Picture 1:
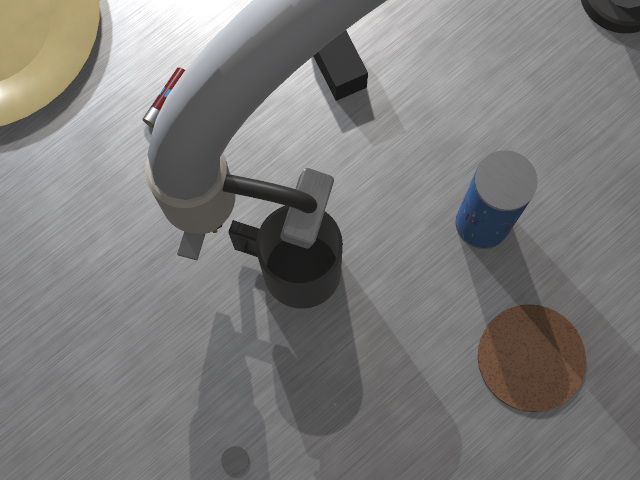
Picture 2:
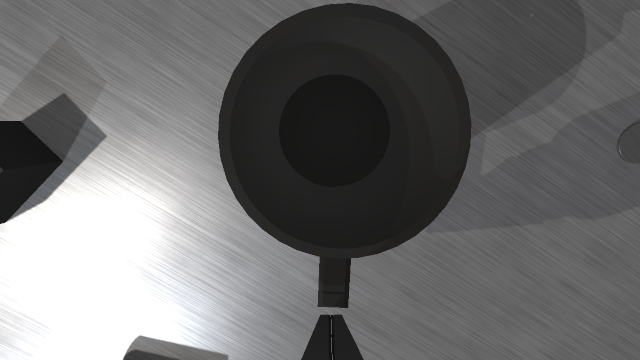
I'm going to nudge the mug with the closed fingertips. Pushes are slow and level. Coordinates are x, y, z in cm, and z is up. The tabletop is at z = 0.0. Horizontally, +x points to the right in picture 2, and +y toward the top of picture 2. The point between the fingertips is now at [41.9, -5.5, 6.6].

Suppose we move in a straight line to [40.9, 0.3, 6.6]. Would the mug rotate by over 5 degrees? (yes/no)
yes

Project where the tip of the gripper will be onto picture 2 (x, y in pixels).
[309, 204]

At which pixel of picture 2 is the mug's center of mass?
[335, 147]

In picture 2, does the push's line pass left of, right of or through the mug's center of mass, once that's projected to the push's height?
Left of it

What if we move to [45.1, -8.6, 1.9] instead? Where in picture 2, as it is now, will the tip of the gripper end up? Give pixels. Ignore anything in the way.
[378, 319]
